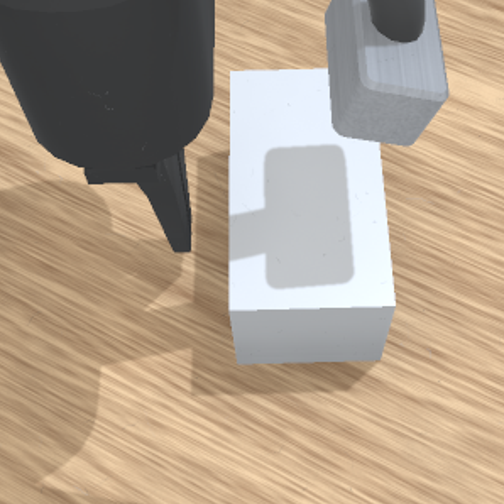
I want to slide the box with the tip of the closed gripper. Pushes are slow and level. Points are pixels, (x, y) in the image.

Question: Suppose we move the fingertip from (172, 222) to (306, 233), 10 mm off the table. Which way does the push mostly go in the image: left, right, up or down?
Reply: right

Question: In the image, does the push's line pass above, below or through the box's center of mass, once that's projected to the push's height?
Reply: Through it

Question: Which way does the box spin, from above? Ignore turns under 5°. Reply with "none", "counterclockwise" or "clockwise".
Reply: none
